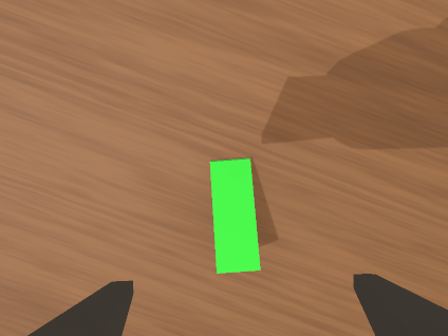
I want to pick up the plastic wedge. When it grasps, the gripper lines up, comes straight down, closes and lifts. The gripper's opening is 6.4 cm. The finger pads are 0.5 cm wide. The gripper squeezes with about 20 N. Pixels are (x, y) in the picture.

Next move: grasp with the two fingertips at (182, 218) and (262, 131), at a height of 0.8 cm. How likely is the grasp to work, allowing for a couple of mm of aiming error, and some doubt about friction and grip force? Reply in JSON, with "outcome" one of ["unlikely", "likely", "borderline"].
{"outcome": "unlikely"}
